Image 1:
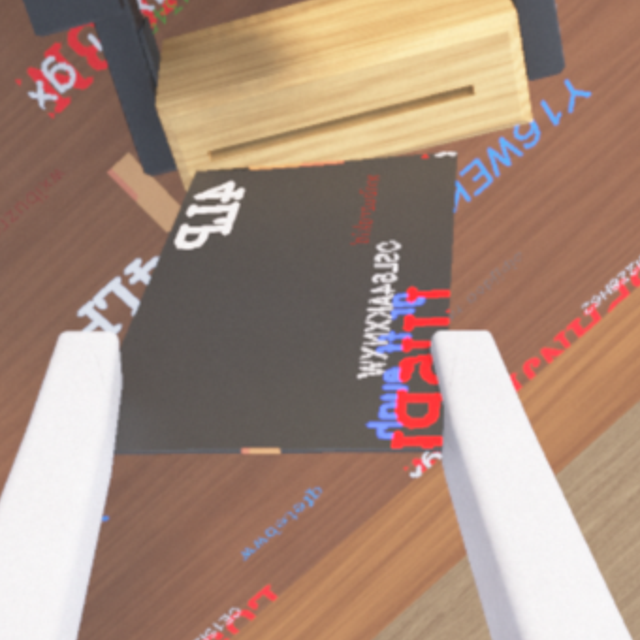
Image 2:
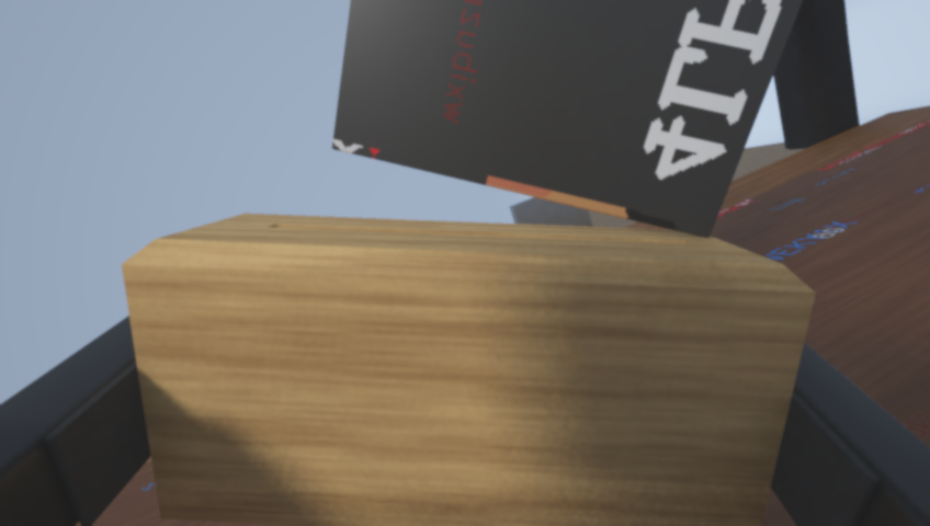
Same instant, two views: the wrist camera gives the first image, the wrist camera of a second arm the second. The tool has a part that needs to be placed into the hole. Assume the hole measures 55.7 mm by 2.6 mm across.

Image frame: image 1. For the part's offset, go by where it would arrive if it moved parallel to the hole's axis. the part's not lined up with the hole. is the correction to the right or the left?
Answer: to the right

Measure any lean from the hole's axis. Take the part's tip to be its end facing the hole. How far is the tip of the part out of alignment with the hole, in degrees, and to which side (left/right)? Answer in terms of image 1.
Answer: 11 degrees, right

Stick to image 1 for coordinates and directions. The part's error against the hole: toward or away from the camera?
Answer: Away

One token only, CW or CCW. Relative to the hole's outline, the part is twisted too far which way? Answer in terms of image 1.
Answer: CW

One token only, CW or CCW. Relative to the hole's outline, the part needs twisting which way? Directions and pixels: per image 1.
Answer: CCW

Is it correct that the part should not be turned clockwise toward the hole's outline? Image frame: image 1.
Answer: Yes

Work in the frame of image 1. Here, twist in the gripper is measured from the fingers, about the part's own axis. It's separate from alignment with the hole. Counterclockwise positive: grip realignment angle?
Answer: -10°

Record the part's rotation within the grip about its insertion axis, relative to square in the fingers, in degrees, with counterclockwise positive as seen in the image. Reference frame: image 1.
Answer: +10°

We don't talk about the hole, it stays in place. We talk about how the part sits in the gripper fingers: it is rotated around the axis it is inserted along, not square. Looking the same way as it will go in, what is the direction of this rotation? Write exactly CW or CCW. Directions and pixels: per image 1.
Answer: CCW

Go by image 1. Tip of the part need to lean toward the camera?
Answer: Yes

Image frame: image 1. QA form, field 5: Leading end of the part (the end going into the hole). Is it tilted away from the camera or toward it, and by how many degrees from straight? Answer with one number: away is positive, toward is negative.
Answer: 2°
